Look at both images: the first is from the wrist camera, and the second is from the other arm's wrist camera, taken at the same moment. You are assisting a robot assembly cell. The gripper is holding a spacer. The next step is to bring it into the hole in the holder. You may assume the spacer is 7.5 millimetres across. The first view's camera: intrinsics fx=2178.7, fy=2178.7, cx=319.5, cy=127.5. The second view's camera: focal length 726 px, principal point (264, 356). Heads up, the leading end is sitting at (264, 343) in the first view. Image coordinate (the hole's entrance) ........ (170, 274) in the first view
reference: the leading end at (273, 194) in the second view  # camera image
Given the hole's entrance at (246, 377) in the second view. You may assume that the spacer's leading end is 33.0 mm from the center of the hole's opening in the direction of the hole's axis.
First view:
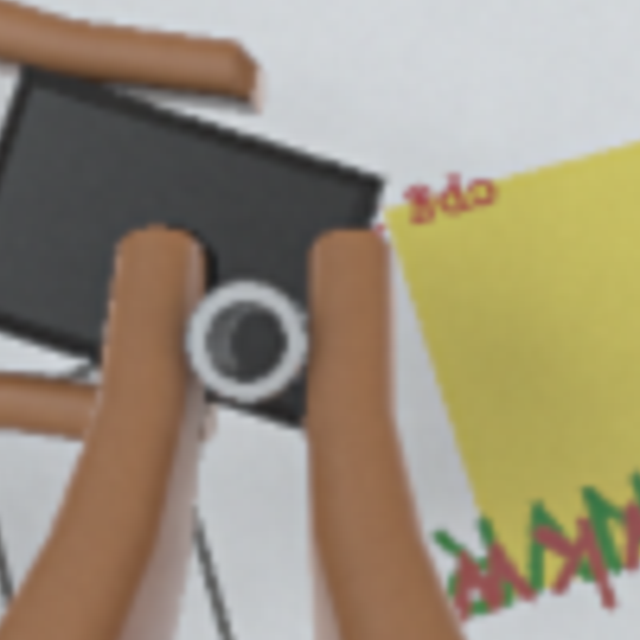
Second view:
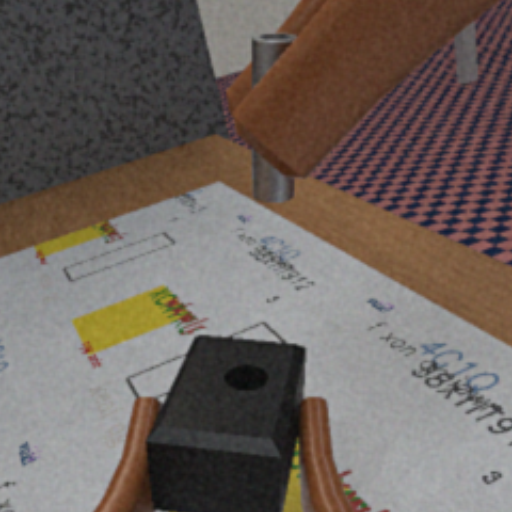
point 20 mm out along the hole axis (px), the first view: (149, 265)
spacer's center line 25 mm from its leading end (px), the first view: (247, 342)
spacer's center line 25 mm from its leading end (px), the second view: (275, 47)
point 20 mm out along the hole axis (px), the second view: (245, 286)
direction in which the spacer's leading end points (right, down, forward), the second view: [-0.01, 0.83, 0.56]
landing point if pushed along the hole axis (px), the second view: (270, 347)
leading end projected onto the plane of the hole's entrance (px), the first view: (279, 345)

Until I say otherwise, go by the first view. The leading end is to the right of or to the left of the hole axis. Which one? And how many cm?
right, 0.98 cm

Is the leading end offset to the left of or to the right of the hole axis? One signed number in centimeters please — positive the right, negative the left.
0.98

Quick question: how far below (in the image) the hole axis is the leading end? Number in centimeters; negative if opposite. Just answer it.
0.63

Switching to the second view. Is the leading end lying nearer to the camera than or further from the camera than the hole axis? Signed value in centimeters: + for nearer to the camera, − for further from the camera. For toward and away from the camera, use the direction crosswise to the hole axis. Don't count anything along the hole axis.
-1.06

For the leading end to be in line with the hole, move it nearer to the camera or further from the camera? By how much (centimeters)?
nearer, 1.06 cm
